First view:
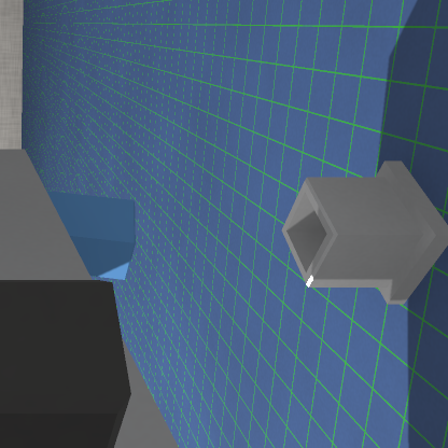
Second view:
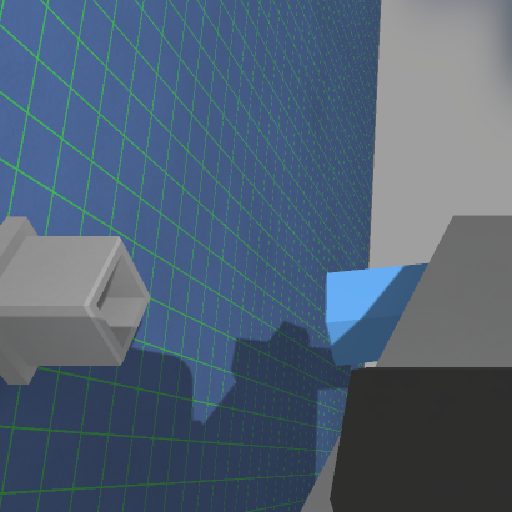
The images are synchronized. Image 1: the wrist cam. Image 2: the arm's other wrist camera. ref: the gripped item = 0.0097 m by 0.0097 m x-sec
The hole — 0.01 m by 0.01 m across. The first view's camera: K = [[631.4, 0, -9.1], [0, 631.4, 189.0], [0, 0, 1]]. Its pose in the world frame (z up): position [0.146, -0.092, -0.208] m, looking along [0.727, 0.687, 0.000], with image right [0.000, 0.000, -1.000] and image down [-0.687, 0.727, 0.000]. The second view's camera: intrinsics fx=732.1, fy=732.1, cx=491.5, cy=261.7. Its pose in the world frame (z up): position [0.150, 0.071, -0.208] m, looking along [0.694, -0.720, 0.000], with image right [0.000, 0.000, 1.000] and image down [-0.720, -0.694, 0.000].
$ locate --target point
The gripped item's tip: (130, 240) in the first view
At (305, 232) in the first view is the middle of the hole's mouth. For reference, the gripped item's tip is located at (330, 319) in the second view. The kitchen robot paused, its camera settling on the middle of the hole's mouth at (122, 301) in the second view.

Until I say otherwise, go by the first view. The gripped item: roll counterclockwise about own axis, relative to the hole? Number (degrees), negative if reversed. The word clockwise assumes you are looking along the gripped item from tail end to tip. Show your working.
Across its tip, its midline runs from (130, 219) to (130, 262)
Matched to the hole, that would run from (130, 220) to (131, 261)
So it's rolled about 1° clockwise
So: -1
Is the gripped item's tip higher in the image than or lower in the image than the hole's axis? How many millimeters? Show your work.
Tip at (130, 240), hole at (305, 232)
Gap along the axis ≈ 31.1 mm
Pushed straight in, it lands at (313, 240)
Its miss has a component of 8.1 px down in the image
Scale that way ≈ 5.83 px/mm
Offset = 8.1 / 5.83 = 1.4 mm
So: 1.4 mm lower
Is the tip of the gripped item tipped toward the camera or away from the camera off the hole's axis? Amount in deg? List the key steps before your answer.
If it were straight, the gripped item would be seen about 78° from end-on
It's seen about 83° from end-on
Its tail end leans 83 - 78 = 5° away from the camera, so its tip points toward the camera
So: 5 deg toward
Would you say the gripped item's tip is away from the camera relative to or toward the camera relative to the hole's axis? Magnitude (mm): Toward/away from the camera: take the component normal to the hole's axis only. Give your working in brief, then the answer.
The first view: tip at (130, 240), hole at (305, 232)
The second view: tip at (330, 319), hole at (122, 301)
Let g be the gap along the axis, d the offset away from the first view's camera, and s the offset downward in the first view
s ≈ 1.4 mm
In the first view it looks 26.7 mm out along the axis: 0.9 g + 0.44 d = 26.7
In the second view it looks 2.7 mm across the axis (down is positive): -0.99 d + 0.12 s = 2.7
Solving: g = 30.9 mm, d = -2.6 mm
So: 2.6 mm toward
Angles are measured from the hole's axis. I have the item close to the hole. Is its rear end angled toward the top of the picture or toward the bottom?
Top
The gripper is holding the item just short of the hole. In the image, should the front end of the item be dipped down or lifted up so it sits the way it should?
up
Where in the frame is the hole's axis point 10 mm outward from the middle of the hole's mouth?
(248, 232)
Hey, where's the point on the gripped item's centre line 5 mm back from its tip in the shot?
(101, 236)
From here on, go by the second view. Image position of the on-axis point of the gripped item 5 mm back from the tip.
(364, 316)
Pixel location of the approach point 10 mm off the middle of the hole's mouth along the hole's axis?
(189, 301)
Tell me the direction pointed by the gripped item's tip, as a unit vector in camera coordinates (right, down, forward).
[-0.99, 0.10, -0.11]
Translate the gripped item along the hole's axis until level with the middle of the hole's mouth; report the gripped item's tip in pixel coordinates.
(118, 319)
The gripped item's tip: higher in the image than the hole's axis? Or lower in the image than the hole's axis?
lower
